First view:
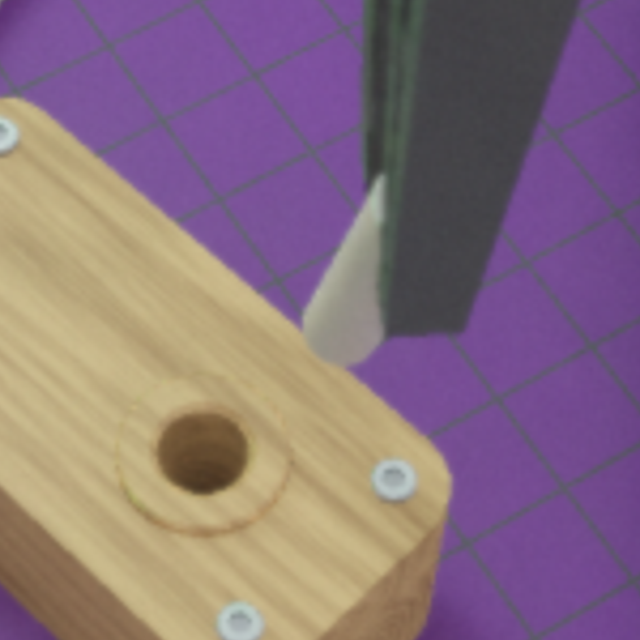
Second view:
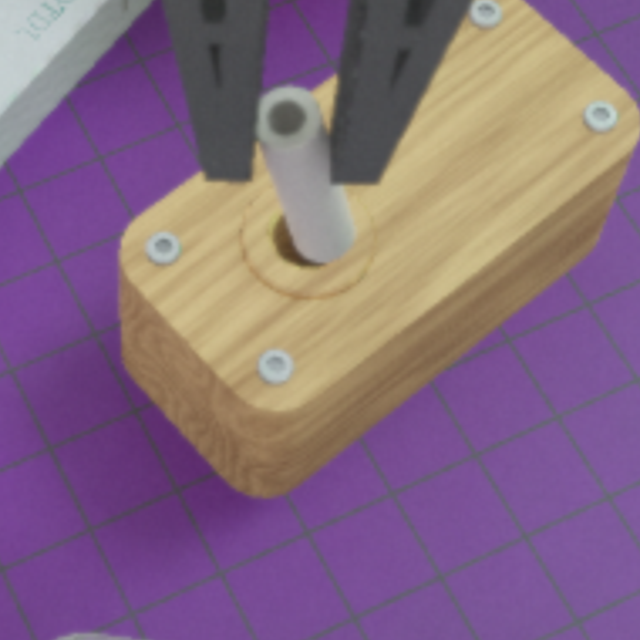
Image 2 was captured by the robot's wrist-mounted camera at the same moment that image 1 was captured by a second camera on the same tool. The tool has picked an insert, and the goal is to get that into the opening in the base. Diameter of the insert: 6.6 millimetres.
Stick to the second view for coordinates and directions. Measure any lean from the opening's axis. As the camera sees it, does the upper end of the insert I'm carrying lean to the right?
No
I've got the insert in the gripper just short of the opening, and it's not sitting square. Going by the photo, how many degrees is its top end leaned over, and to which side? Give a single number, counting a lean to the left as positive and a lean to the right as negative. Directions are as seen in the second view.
10°
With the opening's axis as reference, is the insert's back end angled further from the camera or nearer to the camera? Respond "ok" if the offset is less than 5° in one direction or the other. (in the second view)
nearer
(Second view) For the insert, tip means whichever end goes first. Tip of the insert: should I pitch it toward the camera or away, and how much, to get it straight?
Toward, 9°
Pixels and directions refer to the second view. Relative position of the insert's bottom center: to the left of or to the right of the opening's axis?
right
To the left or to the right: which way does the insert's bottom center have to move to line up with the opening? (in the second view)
left
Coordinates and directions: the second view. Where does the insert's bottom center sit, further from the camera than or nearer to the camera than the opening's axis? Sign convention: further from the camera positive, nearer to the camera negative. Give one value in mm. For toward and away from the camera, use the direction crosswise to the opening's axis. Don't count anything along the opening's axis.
-11
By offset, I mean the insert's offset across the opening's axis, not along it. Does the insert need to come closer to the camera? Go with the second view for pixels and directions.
No.
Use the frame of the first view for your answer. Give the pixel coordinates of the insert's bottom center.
(340, 328)
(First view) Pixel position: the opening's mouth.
(203, 449)
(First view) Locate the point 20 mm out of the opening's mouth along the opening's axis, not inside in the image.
(202, 343)
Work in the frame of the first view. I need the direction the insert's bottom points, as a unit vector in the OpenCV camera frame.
[-0.13, 0.33, 0.93]
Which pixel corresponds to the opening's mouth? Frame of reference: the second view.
(308, 233)
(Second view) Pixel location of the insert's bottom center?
(324, 233)
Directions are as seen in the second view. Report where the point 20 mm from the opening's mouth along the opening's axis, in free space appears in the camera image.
(321, 145)
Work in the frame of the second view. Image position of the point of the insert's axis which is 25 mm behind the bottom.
(292, 137)
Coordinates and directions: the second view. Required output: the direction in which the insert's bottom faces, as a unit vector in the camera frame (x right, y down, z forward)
[0.22, 0.39, 0.89]
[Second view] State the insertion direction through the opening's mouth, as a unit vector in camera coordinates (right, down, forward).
[0.01, 0.51, 0.86]
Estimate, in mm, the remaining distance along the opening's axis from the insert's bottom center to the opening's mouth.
21 mm
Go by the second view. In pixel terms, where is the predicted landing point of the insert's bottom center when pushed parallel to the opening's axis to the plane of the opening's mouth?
(309, 322)
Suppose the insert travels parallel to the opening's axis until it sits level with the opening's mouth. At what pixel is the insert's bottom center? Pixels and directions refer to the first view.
(330, 441)
